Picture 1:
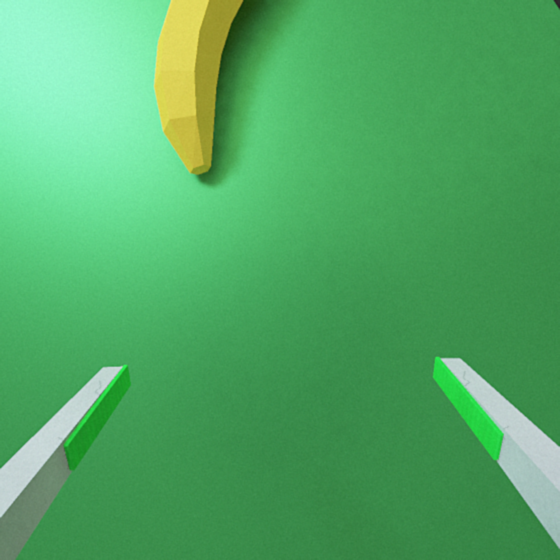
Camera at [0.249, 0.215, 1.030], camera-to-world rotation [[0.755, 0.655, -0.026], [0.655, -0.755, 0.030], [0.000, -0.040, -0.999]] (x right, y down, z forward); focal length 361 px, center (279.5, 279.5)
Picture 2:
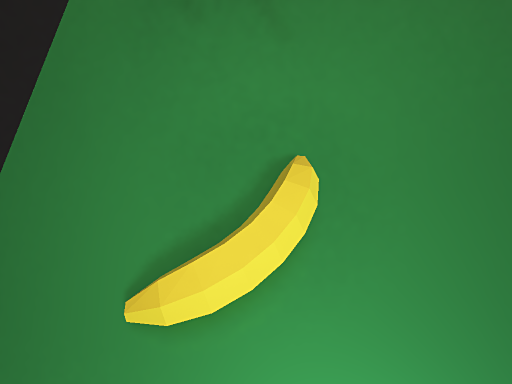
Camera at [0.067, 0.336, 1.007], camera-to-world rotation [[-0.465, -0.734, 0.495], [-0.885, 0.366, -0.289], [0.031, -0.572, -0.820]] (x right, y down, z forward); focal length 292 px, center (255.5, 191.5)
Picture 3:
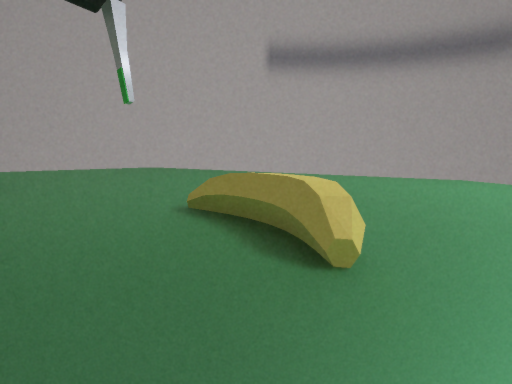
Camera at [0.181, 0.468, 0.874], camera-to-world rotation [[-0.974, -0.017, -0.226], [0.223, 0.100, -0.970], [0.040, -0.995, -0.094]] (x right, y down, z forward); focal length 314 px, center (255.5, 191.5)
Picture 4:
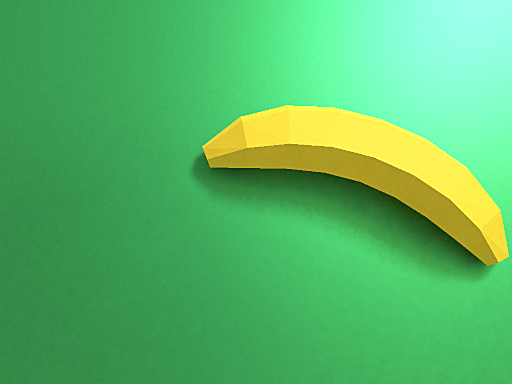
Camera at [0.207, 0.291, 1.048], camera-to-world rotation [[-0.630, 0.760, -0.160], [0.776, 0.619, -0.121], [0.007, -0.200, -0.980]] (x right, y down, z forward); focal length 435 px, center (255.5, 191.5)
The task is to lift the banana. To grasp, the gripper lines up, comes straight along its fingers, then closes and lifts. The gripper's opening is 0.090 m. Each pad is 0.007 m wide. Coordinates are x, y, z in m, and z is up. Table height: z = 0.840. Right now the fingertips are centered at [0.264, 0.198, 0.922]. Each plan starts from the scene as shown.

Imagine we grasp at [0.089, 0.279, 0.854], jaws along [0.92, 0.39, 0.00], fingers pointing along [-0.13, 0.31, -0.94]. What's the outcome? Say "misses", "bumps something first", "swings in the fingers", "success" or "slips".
bumps something first

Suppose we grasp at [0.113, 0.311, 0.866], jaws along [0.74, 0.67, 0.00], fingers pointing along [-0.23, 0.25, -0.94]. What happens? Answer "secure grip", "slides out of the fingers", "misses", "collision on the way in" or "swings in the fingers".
slides out of the fingers

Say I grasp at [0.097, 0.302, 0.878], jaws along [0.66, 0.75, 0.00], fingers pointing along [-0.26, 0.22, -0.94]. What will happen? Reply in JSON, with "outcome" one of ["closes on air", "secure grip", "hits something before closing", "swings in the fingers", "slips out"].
{"outcome": "closes on air"}

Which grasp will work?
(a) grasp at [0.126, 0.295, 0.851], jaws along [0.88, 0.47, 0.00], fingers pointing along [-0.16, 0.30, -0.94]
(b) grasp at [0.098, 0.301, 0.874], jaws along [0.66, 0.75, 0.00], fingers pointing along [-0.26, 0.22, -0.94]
(a)

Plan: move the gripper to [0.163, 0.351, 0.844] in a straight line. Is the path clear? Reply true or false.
false

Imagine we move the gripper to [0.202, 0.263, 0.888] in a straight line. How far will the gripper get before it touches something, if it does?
All the way

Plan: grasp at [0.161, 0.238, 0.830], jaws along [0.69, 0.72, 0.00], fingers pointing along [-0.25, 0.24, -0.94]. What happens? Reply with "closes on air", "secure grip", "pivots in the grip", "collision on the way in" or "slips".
collision on the way in
